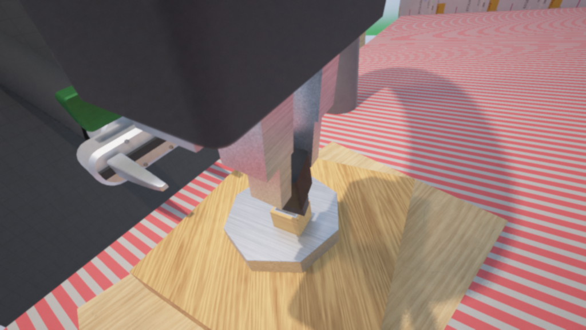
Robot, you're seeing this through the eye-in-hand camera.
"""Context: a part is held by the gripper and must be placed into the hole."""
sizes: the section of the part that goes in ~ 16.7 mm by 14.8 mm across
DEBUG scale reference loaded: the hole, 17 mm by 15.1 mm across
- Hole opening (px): (289, 205)
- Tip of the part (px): (296, 202)
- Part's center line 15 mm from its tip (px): (293, 191)
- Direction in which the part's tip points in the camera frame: [0.13, 0.57, 0.81]
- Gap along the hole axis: 18.2 mm
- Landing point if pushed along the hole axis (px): (299, 220)
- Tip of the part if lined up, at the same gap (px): (286, 188)
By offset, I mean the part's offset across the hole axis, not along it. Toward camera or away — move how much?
15.3 mm away from the camera.
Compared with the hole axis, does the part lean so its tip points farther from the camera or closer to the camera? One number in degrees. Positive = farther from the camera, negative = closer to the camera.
+16
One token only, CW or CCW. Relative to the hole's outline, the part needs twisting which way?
CW
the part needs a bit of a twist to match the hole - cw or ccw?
cw
